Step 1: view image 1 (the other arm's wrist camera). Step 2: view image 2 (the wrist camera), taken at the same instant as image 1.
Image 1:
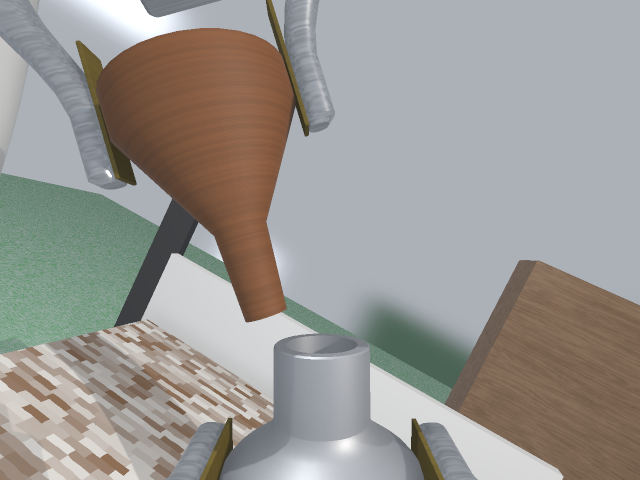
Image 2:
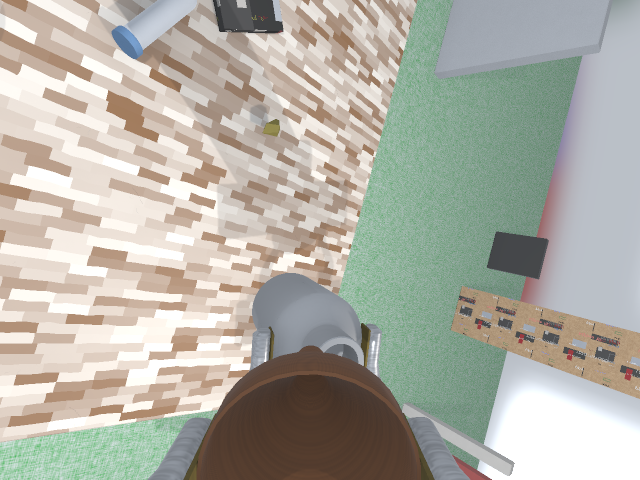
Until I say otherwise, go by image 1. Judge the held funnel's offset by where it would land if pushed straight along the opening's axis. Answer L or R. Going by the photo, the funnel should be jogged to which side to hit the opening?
R

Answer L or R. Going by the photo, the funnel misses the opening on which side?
L

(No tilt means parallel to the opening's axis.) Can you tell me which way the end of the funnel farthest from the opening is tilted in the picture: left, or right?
Left

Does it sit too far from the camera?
Yes.

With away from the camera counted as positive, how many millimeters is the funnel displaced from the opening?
6.4 mm
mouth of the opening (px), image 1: (321, 343)
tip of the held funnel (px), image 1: (266, 314)
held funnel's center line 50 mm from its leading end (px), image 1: (210, 126)
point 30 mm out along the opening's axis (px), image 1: (321, 217)
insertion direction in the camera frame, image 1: [0.00, 1.00, -0.04]
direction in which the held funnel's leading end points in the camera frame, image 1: [0.29, 0.96, -0.02]
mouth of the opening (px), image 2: (339, 364)
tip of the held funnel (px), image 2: (310, 359)
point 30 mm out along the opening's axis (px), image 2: (372, 401)
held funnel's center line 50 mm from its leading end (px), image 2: (309, 446)
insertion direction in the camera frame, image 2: [-0.31, -0.07, 0.95]
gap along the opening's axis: 5.9 mm
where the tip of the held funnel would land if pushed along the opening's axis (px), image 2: (306, 353)
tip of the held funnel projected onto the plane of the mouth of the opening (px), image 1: (266, 338)
